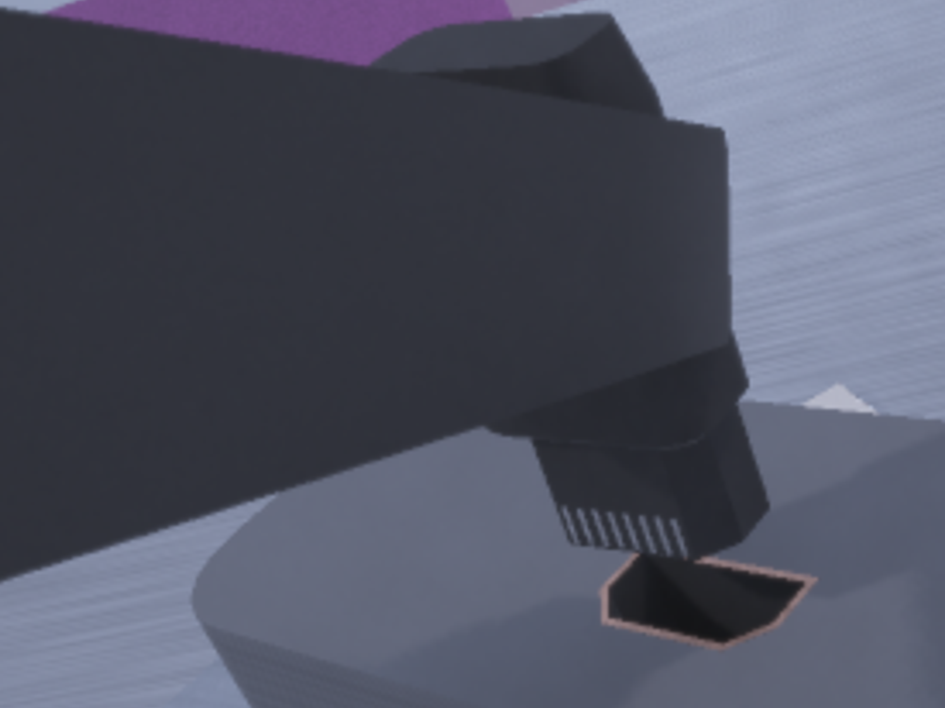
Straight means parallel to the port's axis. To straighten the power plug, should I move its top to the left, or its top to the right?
Top to the left

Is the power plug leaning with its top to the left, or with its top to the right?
Top to the right

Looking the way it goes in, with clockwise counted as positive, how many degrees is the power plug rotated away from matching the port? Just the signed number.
-7

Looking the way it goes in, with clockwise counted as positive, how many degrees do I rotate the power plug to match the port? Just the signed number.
+7

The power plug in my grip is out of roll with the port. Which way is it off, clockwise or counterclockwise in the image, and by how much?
Counterclockwise, by 7°.
